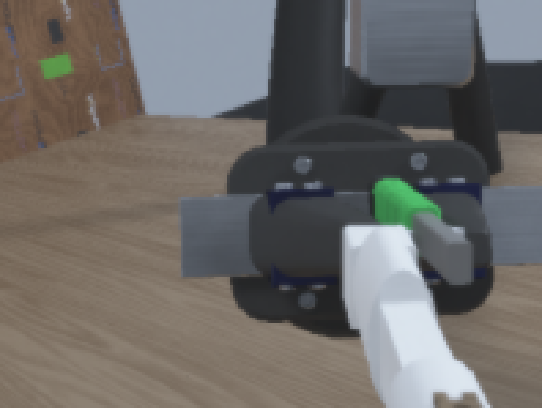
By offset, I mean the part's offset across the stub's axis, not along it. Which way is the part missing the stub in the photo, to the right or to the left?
It's missing it to the left.
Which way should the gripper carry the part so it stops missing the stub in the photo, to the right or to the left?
It should carry it to the right.
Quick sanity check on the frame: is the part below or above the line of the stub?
Above
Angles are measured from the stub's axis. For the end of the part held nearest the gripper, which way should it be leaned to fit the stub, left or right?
right
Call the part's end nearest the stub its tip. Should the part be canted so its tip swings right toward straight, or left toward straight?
Left
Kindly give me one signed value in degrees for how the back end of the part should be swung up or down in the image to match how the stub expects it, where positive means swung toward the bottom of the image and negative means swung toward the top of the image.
-4°
